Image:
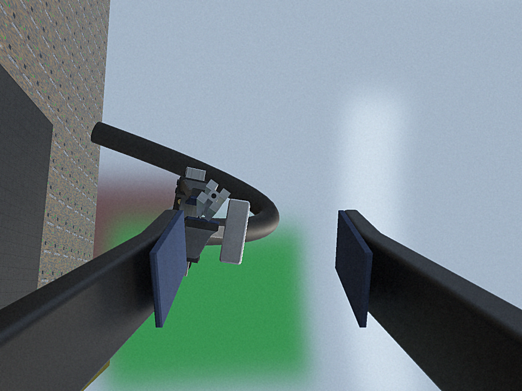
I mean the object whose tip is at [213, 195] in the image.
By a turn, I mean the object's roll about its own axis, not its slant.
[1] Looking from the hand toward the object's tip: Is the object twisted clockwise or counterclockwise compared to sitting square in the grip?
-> counterclockwise
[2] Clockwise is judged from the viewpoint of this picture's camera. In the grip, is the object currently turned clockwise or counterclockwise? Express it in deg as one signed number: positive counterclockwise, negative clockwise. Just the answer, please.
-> -26
